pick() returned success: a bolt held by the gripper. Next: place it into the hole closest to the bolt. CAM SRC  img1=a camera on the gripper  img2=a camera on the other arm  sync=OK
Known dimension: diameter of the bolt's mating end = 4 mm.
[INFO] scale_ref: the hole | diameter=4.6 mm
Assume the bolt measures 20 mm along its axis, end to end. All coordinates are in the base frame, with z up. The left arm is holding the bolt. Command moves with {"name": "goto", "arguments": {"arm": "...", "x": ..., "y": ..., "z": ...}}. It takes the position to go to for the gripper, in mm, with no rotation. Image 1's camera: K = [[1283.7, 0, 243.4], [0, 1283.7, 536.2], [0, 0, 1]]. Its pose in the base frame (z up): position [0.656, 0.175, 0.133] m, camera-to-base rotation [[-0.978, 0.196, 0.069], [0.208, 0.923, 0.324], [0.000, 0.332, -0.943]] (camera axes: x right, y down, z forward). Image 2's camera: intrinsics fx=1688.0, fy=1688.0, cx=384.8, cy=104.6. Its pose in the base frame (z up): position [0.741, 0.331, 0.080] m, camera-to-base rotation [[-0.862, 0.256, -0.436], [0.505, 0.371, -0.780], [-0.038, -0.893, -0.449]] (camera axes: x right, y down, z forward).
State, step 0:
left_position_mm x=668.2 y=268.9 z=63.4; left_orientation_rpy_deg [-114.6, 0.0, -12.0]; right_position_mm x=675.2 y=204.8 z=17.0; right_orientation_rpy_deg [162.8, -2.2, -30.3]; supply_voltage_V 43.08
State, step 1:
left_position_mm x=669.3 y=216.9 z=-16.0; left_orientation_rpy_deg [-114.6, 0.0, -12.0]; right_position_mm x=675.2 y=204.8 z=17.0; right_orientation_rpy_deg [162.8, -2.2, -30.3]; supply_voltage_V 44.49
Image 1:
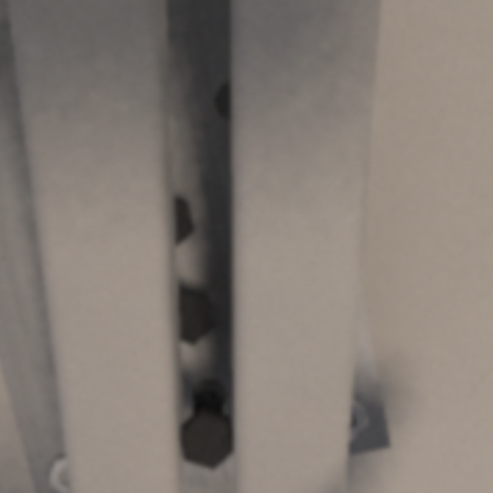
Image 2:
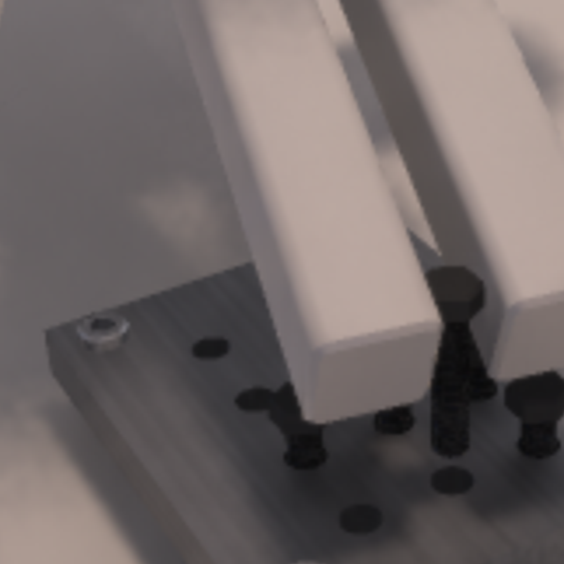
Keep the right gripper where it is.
{"name": "goto", "arguments": {"arm": "right", "x": 675.2, "y": 204.8, "z": 17.0}}

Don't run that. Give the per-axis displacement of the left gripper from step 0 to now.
x=1.1 y=-52.0 z=-79.4
